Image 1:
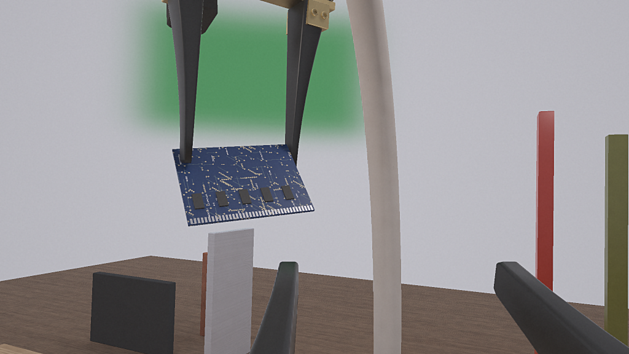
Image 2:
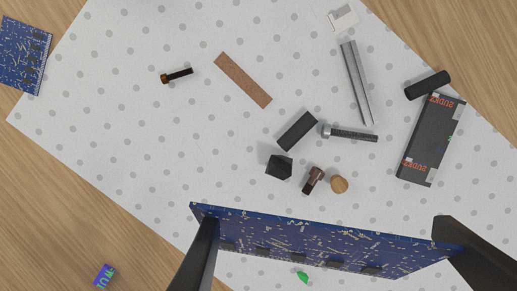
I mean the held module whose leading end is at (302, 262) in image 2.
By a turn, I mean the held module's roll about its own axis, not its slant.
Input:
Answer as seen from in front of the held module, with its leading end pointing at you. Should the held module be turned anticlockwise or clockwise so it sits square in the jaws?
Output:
clockwise

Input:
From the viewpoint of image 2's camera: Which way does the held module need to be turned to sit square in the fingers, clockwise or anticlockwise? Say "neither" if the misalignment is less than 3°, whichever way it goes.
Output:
anticlockwise

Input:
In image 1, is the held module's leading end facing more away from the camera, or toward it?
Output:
toward

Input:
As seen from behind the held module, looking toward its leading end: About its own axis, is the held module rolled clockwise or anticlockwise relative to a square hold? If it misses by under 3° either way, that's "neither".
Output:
clockwise

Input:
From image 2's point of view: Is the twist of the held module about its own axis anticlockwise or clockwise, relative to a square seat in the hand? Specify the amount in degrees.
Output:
clockwise, 10°
